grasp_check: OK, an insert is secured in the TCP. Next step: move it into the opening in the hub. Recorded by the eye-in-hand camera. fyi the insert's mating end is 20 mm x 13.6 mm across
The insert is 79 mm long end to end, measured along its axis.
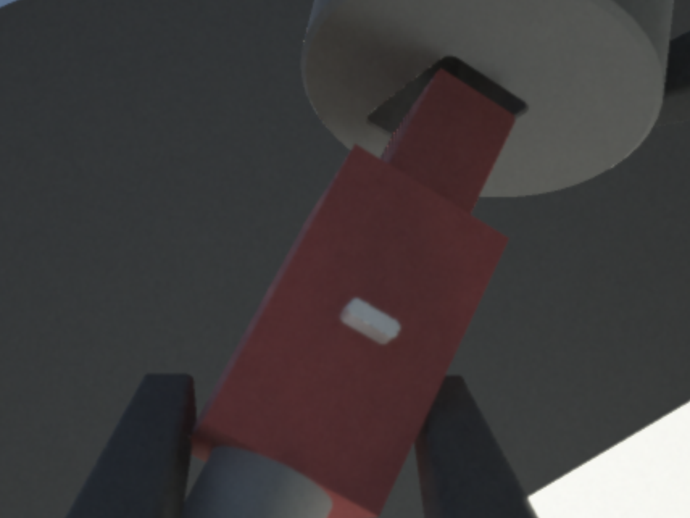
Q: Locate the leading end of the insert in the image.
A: [452, 123]

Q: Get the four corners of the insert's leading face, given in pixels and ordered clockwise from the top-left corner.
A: [441, 68], [515, 116], [462, 171], [397, 130]

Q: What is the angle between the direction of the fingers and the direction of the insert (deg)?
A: 43.3

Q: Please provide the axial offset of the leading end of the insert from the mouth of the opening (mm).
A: 3.4

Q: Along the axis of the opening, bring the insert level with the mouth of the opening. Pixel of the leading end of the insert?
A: [456, 105]

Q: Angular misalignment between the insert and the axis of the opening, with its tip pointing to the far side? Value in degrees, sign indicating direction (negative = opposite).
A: +1.0

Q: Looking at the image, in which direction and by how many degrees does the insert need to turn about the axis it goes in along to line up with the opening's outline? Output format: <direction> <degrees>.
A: clockwise 15.3

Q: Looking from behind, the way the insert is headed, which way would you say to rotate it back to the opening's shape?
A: Clockwise.

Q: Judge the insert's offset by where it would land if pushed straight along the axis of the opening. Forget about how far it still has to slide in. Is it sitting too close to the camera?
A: Yes

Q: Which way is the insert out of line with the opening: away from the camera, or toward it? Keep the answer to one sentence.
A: It is out of line toward the camera.

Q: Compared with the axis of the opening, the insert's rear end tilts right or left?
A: left

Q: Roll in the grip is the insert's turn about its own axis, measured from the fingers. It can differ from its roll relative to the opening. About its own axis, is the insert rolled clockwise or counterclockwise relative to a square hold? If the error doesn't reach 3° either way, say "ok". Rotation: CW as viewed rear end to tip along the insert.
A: clockwise

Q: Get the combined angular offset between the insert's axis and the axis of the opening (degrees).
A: 14.1
